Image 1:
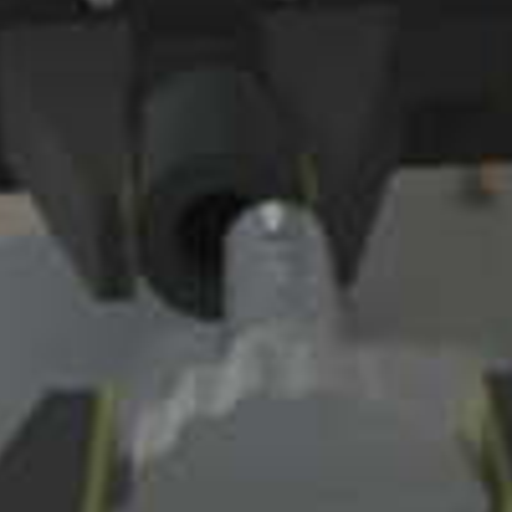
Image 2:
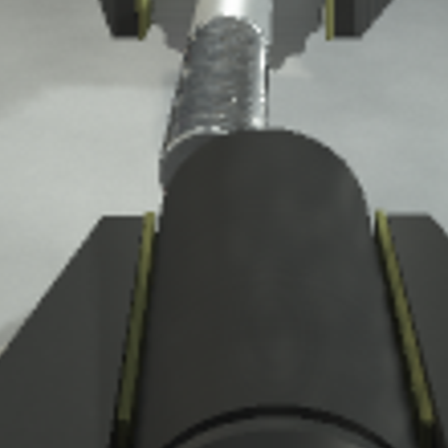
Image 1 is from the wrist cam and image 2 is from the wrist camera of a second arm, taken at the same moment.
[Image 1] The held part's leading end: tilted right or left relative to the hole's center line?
Right

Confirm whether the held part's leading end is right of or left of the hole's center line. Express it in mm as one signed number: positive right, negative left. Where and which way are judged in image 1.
5.9

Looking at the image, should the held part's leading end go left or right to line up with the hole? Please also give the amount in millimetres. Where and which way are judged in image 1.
5.9 mm left
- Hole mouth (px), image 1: (222, 237)
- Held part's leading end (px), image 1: (276, 250)
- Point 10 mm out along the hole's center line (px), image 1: (226, 264)
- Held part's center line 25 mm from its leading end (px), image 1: (282, 330)
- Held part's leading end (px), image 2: (209, 177)
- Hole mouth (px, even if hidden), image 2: (263, 222)
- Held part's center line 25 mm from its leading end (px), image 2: (222, 88)
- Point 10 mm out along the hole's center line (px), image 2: (261, 178)
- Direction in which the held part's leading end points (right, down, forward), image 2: [-0.09, 0.29, -0.95]
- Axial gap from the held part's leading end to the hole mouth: 8.6 mm
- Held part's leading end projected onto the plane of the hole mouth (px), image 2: (208, 215)
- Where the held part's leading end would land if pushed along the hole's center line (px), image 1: (270, 227)

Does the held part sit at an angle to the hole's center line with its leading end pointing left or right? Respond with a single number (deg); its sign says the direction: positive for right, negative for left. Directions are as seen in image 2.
-2.8

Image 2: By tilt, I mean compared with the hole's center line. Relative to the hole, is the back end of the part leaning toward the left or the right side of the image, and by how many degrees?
Toward the right side, 2.8 degrees
